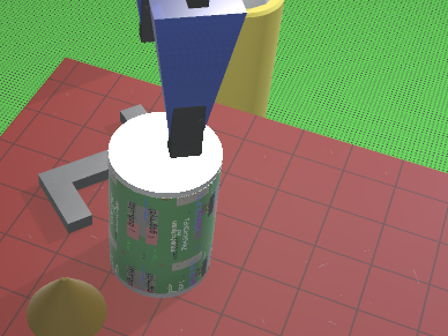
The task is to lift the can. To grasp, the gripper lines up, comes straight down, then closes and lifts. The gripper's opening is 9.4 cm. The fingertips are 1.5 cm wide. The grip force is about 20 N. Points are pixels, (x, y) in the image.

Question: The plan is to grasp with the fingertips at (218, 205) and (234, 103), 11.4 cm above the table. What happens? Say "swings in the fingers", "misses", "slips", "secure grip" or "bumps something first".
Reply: misses
